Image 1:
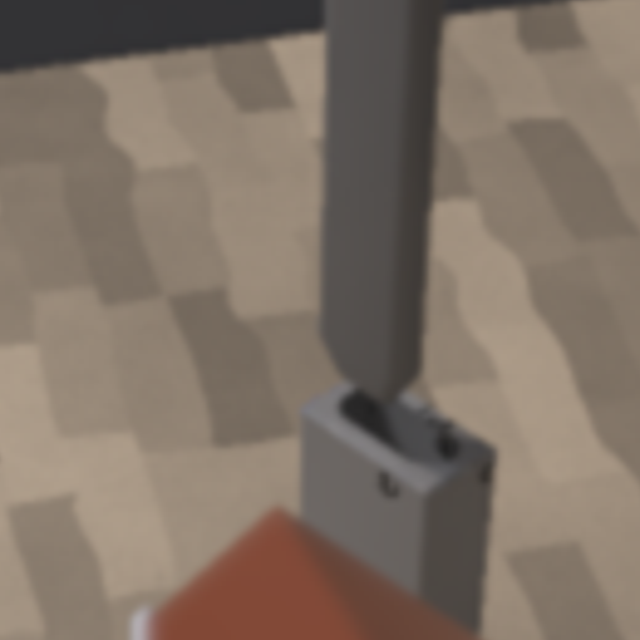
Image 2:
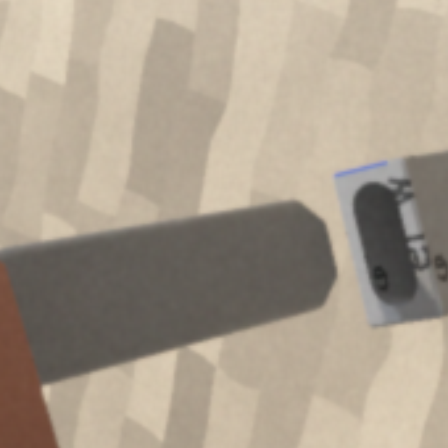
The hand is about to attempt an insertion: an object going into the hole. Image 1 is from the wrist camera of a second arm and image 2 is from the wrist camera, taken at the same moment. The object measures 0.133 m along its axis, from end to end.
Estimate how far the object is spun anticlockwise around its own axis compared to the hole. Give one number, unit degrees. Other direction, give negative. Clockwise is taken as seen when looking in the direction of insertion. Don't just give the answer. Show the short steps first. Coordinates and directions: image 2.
Across its leading end, its midline runs from (315, 217) to (331, 282)
Matched to the hole, that would run from (315, 217) to (331, 282)
So it's rolled about 0°
So: 0
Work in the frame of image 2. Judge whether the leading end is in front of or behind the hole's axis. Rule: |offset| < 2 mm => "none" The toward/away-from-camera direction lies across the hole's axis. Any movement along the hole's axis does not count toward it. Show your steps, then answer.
Image 2: leading end at (323, 250), hole at (384, 243)
Image 1: leading end at (368, 383), hole at (398, 426)
Let g be the gap along the axis, d the offset away from image 2's camera, and s the offset downward in image 2
s ≈ -0.8 mm
In image 2 it looks 6.7 mm out along the axis: 0.54 g + 0.84 d = 6.7
In image 1 it looks 3.9 mm out along the axis: 0.78 g - 0.46 d - 0.42 s = 3.9
Solving: g = 6.7 mm, d = 3.7 mm
So: Behind
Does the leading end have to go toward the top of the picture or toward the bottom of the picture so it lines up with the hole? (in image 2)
Down
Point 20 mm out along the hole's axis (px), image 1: (407, 257)
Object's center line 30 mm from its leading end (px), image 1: (379, 109)
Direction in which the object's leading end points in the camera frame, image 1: [0.03, 0.71, 0.70]
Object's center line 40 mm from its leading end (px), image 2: (70, 306)
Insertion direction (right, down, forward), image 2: [0.70, -0.02, 0.71]
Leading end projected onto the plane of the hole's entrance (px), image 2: (356, 242)
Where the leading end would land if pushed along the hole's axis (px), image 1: (366, 438)
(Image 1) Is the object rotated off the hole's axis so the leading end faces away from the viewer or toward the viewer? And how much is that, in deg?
0°
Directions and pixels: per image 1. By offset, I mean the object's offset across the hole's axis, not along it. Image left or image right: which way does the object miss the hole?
Image left
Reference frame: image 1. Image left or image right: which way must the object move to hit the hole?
Image right
